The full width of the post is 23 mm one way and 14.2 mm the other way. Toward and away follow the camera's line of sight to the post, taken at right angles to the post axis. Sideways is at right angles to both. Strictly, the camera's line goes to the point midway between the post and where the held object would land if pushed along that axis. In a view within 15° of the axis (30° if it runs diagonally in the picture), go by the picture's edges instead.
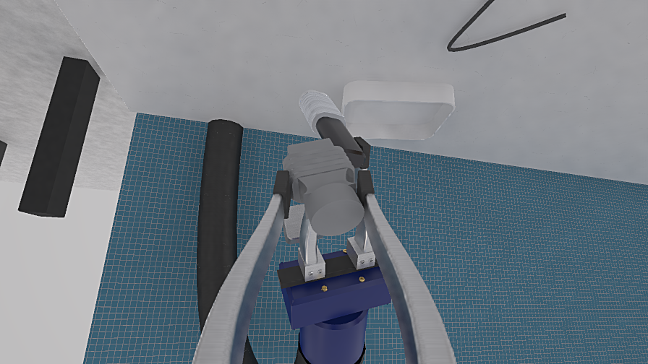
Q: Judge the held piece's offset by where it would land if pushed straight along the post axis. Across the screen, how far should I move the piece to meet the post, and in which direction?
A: 21.5 mm to the right
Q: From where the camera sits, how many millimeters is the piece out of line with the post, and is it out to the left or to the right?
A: 21.5 mm, to the left
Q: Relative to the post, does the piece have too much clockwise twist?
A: No.
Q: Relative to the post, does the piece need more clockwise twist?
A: Yes.
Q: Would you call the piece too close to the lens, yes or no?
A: Yes
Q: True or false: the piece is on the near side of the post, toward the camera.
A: True
